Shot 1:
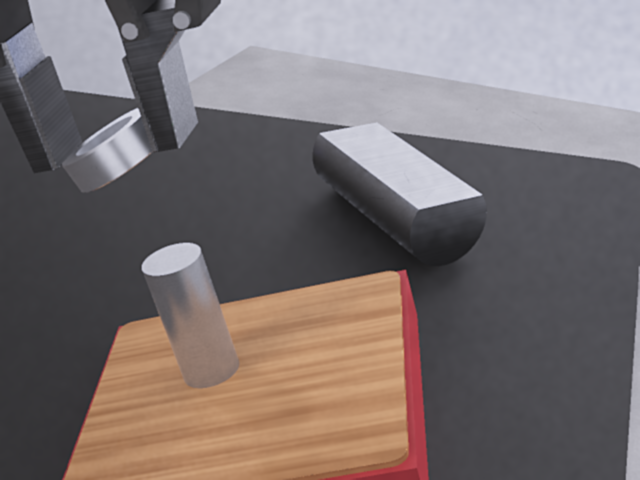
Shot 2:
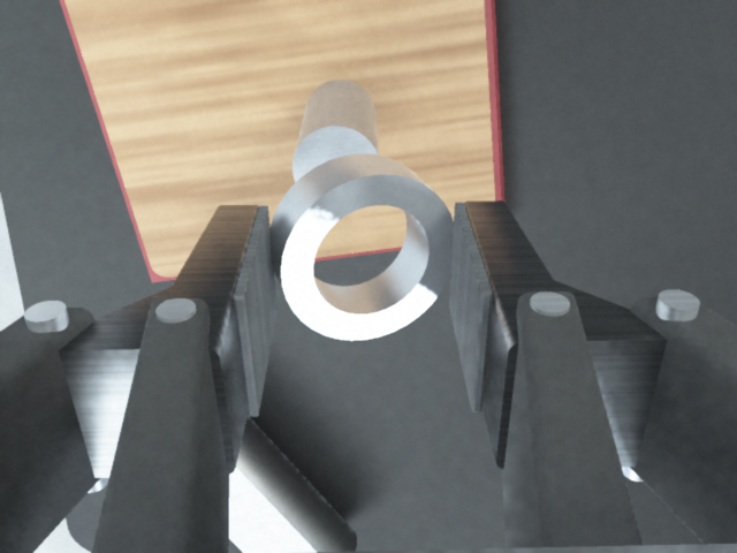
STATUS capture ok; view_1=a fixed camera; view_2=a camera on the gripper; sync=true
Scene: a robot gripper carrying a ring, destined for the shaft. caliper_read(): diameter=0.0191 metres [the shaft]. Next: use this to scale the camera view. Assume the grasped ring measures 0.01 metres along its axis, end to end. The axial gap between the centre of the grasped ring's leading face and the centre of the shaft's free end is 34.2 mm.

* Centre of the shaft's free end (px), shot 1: [171, 258]
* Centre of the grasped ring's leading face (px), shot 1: [124, 162]
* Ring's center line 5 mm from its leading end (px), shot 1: [114, 149]
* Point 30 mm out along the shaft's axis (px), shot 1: [140, 173]
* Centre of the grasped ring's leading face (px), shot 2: [353, 236]
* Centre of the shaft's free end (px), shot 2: [336, 169]
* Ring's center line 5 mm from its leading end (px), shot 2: [362, 248]
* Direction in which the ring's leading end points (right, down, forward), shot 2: [-0.33, -0.47, 0.82]
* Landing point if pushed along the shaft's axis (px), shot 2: [354, 169]
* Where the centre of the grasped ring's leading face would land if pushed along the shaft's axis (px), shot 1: [159, 260]
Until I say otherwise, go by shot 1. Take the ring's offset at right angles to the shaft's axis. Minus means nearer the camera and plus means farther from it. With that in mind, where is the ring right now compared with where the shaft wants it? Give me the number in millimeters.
+2 mm
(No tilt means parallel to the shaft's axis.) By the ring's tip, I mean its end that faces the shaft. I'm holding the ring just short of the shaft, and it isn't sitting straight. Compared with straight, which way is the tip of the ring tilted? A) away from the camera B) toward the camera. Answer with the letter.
B
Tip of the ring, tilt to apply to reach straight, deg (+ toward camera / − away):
-9.9°
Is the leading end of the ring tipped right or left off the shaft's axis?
Right
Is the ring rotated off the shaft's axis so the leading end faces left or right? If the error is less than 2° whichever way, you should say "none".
Right
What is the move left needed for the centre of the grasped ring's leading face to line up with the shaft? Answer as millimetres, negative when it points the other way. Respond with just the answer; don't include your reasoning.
-3
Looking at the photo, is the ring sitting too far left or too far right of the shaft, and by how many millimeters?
Too far left, 3 mm
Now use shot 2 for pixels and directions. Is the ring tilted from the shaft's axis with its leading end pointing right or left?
Left
